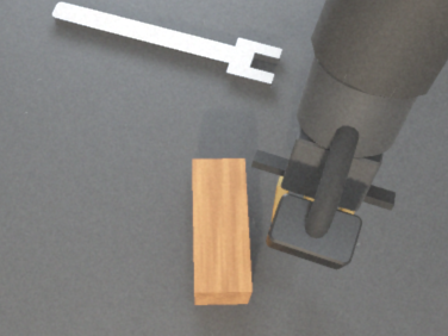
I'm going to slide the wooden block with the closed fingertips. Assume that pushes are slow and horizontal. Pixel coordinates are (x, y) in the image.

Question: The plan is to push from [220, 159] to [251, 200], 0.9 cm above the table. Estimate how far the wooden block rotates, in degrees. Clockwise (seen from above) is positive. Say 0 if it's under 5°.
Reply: 24
